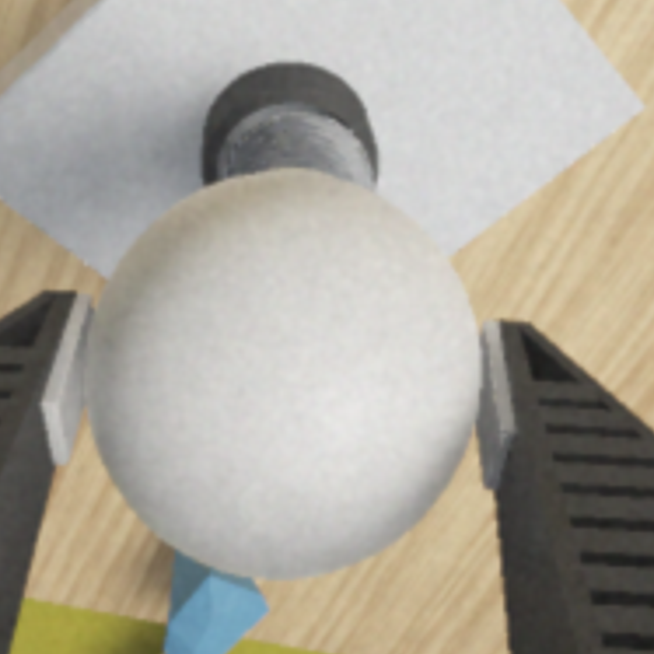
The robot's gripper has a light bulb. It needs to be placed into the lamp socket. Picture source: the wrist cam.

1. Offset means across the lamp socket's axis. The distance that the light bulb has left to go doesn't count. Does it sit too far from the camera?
No.
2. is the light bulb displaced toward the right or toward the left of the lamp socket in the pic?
toward the right
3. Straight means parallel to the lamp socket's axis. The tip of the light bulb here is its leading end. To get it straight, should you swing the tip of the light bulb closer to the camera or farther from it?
closer
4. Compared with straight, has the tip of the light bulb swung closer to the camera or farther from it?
farther
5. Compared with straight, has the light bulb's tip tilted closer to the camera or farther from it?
Farther from the camera.
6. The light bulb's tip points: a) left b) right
b
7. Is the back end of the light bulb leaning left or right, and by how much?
Left, 5.3°
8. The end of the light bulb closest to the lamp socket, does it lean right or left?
It leans right.
